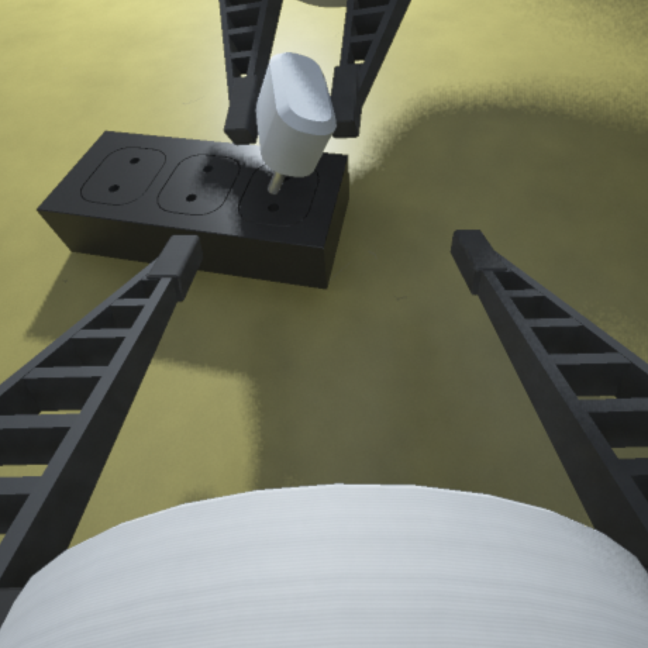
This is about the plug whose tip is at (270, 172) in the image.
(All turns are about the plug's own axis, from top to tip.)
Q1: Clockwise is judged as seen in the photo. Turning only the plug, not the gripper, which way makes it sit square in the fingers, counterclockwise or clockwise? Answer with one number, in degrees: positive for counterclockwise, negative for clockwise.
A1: -23
